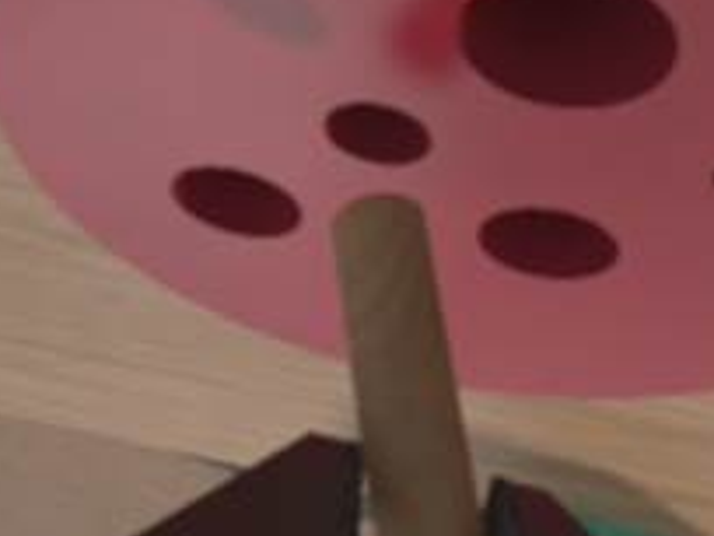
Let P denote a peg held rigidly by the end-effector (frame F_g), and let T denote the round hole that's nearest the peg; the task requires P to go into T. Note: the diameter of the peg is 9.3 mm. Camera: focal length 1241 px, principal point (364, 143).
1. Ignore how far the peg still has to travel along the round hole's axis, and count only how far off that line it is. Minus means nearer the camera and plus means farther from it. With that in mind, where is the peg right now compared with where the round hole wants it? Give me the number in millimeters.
-1.6 mm
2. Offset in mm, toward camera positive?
1.6 mm
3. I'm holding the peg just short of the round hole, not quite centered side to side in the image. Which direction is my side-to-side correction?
Leftward.
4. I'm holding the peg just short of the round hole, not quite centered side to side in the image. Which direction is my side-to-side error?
Rightward.
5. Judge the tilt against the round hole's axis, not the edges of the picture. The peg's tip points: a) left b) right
a
